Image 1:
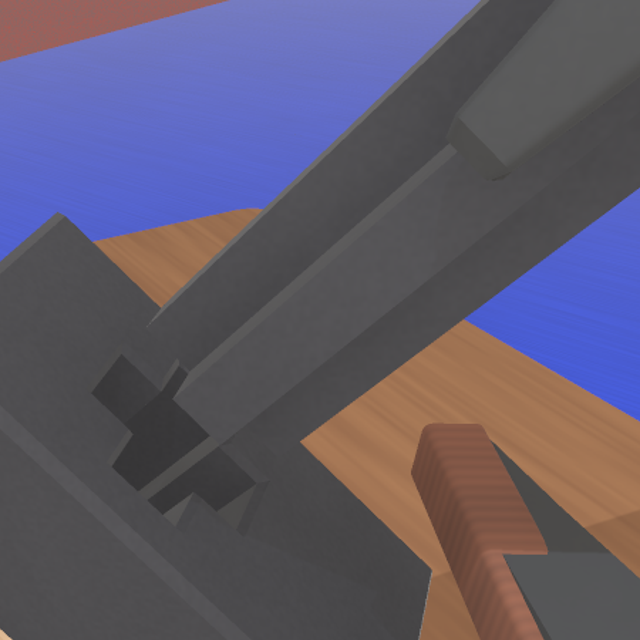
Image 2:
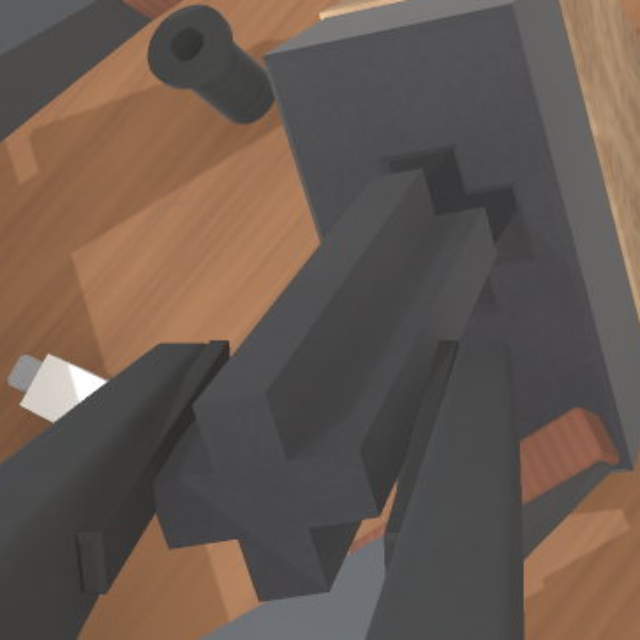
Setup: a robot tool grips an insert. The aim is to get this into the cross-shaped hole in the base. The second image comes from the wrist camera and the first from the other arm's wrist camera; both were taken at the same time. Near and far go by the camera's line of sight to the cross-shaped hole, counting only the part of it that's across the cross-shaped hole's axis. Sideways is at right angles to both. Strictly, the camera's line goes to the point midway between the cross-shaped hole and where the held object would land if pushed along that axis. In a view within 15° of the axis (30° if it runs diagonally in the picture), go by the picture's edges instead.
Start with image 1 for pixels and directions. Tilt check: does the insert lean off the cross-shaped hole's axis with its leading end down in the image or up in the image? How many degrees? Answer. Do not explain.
Down, 1°
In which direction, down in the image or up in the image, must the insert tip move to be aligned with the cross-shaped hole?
Down
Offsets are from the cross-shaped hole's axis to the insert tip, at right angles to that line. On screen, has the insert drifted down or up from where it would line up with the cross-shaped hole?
Up
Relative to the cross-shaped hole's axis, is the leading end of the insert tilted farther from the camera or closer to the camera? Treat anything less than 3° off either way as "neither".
Closer
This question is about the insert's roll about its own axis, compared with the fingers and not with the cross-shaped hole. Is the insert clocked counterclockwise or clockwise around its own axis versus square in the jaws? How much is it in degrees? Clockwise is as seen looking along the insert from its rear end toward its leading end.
Counterclockwise, 13°
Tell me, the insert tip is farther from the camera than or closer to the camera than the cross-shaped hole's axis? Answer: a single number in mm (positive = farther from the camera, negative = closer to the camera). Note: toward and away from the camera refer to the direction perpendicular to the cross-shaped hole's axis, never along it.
-0.4
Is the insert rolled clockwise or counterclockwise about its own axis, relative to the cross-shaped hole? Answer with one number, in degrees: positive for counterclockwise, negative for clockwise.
-1
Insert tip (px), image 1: [219, 379]
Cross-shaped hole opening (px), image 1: [182, 436]
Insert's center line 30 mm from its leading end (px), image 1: [450, 184]
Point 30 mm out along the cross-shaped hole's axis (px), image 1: [386, 273]
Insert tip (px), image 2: [417, 244]
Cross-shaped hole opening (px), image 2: [441, 235]
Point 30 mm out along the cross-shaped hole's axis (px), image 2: [365, 331]
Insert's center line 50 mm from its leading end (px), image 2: [301, 435]
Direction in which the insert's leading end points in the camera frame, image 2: [0.09, -0.31, 0.95]
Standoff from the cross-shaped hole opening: 8.8 mm
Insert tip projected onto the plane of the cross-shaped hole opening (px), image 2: [437, 219]
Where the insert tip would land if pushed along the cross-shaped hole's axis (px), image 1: [168, 422]
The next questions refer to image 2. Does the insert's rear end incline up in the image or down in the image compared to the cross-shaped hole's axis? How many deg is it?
Up, 1°
